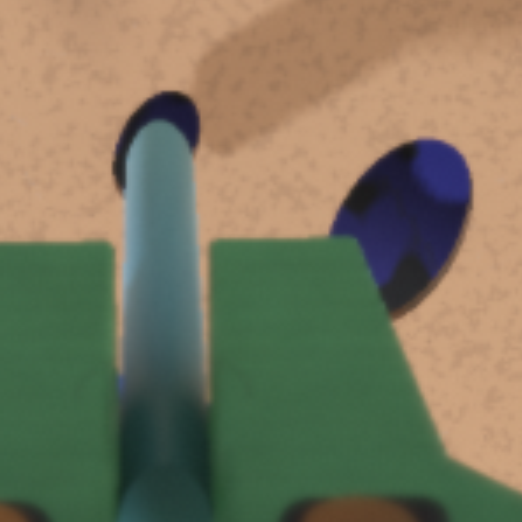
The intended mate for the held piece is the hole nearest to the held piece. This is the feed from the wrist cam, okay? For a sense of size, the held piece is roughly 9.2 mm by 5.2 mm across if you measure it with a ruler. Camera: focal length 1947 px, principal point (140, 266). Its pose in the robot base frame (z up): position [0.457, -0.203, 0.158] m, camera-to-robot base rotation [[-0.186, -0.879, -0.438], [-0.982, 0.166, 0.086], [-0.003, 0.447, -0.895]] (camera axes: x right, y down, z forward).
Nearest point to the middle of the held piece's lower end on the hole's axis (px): (156, 190)
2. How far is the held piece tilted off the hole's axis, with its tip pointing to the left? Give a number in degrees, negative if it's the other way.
0
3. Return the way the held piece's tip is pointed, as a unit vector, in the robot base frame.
[0.00, 0.00, -1.00]
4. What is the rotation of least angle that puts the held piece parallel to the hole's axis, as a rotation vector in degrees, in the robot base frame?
[0, 0, 0]
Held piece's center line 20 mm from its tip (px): (162, 302)
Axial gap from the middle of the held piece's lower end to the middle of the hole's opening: 7.8 mm
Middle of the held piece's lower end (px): (160, 178)
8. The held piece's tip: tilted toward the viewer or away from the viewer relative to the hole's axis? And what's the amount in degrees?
0°
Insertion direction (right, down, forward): [0.00, -0.45, 0.89]
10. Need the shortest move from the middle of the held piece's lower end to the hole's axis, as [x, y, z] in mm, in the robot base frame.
[-0.9, 0.4, 0.0]
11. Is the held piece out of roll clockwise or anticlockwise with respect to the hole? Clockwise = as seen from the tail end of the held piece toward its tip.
Anticlockwise
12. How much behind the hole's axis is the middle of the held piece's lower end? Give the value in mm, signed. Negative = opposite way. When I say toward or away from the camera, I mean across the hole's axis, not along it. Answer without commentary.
-1.0
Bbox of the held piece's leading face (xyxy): [125, 121, 194, 233]
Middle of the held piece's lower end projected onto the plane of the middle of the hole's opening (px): (159, 137)
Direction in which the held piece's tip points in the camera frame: [0.00, -0.45, 0.89]
